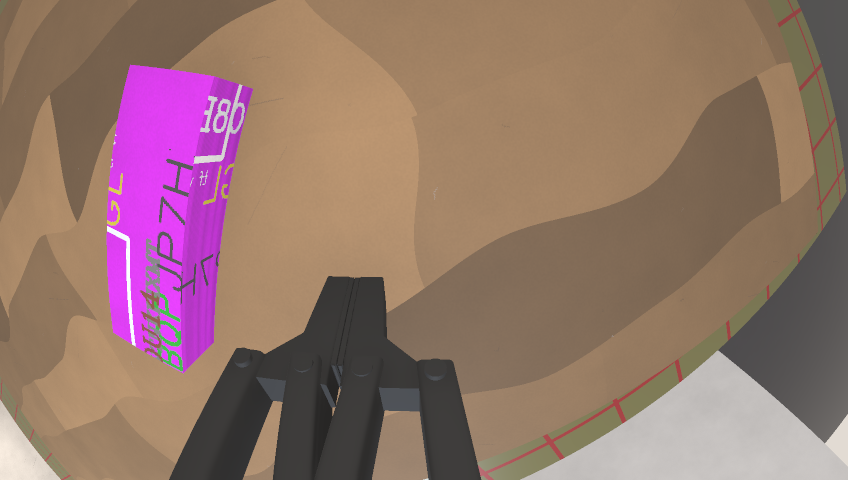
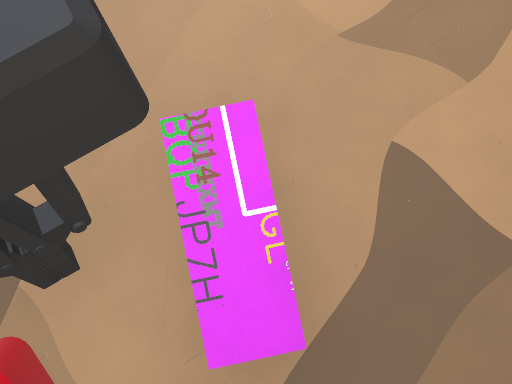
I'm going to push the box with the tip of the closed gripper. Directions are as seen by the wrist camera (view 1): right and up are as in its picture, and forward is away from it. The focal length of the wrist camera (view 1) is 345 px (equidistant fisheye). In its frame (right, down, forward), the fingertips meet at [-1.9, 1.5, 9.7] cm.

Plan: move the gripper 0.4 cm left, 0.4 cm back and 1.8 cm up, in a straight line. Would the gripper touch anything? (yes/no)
no

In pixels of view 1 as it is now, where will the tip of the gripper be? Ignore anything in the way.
[339, 229]
